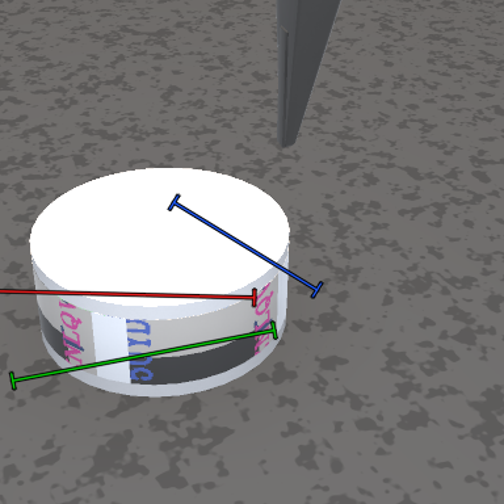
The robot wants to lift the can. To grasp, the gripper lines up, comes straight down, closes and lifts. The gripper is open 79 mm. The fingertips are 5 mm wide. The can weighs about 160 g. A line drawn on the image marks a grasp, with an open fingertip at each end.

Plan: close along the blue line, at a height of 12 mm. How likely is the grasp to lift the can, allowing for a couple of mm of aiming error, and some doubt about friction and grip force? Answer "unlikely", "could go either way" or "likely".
unlikely
